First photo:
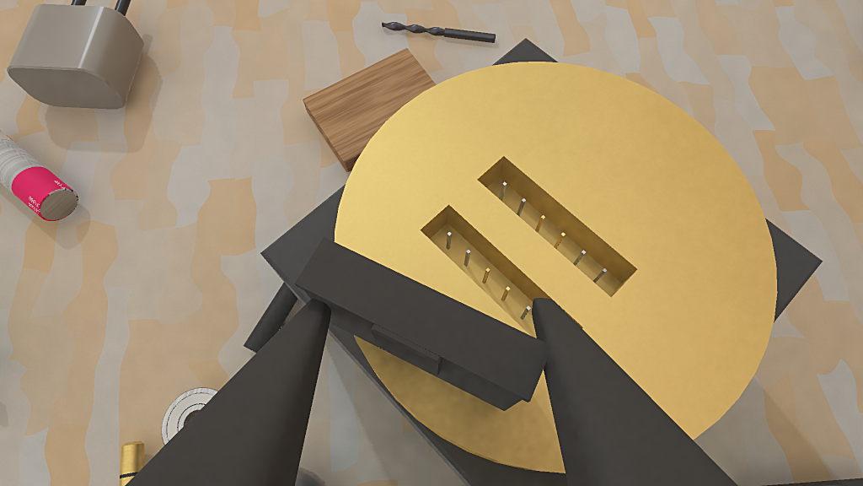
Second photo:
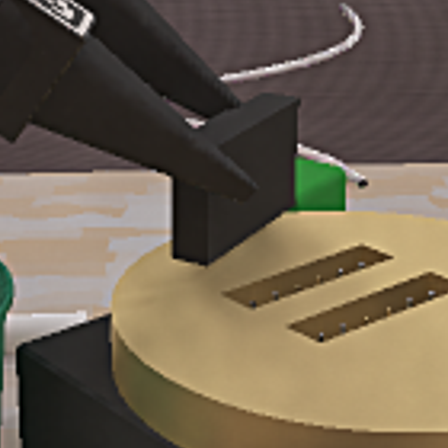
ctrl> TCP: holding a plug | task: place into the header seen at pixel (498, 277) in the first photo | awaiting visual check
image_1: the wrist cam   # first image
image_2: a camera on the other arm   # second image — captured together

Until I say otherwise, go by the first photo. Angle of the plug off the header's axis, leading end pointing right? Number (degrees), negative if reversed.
0

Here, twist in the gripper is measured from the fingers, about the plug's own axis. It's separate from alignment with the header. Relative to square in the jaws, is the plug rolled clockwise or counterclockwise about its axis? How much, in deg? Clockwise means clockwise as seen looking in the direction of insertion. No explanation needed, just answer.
clockwise, 26°

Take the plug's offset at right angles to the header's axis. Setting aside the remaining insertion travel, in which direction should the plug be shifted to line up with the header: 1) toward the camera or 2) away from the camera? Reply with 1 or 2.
2

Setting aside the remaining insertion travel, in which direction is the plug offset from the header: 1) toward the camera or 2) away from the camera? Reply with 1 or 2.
1

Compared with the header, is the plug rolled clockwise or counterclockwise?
counterclockwise

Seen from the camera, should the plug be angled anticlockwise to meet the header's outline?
No

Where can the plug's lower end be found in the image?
[423, 346]

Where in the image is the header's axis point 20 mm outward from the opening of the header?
[511, 241]

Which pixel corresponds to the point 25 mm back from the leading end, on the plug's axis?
[420, 314]

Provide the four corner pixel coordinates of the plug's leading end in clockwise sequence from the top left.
[349, 286], [521, 370], [504, 411], [328, 322]

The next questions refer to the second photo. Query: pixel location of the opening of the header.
[309, 275]

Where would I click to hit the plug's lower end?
[235, 232]

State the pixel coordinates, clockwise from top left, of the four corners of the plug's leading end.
[171, 259], [260, 199], [295, 206], [207, 267]

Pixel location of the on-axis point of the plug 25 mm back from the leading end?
[237, 122]

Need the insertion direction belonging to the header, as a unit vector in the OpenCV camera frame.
[0.07, 0.92, 0.38]

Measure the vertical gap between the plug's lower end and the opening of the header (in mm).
2.4 mm

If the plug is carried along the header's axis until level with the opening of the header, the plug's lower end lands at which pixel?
[235, 242]

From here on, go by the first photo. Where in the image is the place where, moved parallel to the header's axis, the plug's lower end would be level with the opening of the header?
[423, 348]
